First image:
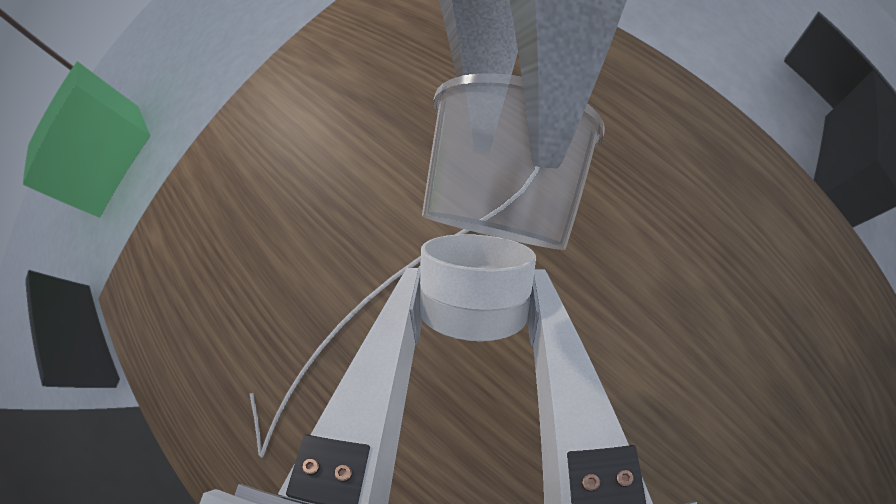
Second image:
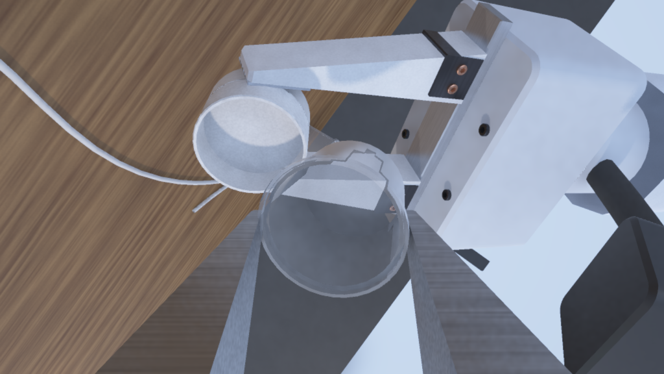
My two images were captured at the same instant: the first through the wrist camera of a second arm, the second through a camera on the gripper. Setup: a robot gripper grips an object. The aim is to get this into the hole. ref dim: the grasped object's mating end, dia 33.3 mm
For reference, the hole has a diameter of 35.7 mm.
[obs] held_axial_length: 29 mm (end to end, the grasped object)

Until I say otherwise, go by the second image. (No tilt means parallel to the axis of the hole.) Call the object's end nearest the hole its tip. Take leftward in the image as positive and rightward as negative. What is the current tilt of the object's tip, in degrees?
-15.1°

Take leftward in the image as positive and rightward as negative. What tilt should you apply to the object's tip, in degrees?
15.1°

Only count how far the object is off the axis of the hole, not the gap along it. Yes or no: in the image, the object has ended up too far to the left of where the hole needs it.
No

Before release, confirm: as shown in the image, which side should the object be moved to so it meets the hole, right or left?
Left

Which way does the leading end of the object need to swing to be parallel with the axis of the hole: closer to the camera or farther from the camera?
Closer

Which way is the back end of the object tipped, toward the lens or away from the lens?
Toward the lens

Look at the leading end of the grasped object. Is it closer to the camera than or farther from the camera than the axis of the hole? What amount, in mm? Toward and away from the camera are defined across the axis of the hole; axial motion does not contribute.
Farther, 3 mm
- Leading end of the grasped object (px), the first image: (493, 233)
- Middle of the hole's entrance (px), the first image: (478, 249)
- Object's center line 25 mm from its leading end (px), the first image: (516, 130)
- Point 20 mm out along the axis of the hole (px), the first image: (483, 189)
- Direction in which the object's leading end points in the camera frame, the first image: [-0.23, 0.97, 0.03]
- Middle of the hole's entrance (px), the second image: (250, 147)
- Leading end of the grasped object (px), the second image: (352, 191)
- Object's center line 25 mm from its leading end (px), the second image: (333, 225)
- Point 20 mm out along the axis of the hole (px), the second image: (240, 182)
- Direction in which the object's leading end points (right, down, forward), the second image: [0.23, -0.37, 0.90]
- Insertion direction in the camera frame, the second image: [0.00, -0.59, 0.81]
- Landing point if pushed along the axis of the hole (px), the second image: (350, 165)
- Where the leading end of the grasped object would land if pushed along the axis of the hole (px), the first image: (488, 292)
